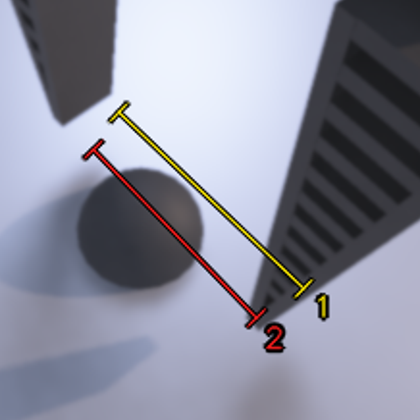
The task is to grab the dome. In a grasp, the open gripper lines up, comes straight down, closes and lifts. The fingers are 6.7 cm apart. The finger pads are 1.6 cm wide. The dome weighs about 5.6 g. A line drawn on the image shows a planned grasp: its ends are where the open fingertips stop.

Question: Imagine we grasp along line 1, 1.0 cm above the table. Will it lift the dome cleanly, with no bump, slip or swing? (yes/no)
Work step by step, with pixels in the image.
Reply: Open fingertips: (118, 112) and (303, 288)
Way in: clear.
The fingers overlap it by 0.5 cm from their tips.
They meet a corner or a slope.
That's too steep for friction to hold.
Answer: no
